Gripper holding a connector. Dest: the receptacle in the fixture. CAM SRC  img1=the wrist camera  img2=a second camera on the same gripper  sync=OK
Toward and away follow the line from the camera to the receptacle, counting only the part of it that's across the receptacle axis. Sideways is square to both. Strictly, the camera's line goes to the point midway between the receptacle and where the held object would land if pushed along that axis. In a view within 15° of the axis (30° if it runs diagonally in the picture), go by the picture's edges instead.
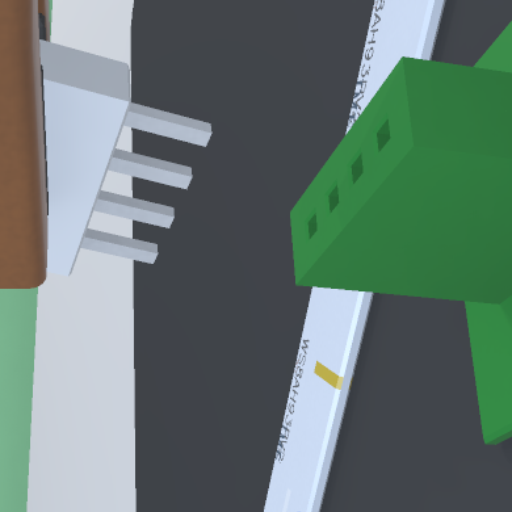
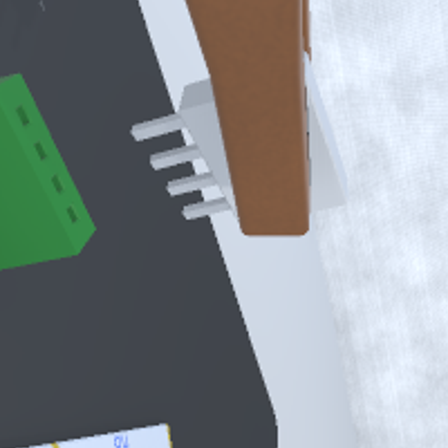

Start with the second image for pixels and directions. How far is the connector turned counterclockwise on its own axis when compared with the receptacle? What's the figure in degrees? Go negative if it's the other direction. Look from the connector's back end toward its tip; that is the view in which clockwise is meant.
+17
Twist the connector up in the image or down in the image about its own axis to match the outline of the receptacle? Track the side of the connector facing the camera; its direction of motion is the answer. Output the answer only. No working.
up
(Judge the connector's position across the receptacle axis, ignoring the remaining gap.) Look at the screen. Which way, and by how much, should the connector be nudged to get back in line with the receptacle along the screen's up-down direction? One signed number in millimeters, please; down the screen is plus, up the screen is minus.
-4 mm
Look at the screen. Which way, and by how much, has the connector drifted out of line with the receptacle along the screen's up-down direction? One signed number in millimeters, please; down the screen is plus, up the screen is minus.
+4 mm
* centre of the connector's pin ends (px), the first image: (180, 198)
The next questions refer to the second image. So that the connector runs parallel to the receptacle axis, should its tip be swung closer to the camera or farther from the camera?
closer
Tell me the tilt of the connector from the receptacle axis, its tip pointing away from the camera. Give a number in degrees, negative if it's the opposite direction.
+6
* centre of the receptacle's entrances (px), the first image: (342, 183)
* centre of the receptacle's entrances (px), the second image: (50, 167)
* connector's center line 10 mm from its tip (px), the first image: (87, 176)
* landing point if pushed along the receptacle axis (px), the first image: (322, 214)
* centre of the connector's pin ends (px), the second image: (161, 176)
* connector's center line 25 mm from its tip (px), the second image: (316, 136)
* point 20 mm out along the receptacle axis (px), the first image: (153, 161)
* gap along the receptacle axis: 16 mm
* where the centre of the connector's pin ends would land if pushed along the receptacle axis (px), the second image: (66, 195)
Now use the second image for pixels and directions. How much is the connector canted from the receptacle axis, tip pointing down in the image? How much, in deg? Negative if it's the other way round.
+2
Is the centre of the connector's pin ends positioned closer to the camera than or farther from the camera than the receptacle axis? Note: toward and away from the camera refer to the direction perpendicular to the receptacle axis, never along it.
farther
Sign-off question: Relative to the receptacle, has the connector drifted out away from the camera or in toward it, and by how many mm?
Out away from the camera, 2 mm
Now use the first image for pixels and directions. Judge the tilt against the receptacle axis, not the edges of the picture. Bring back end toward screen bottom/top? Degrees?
Toward screen bottom, 7°
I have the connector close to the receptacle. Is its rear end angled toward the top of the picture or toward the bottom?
Top
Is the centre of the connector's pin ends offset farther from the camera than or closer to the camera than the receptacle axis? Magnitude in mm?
farther, 3 mm
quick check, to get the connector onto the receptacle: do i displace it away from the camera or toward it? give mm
toward the camera, 3 mm
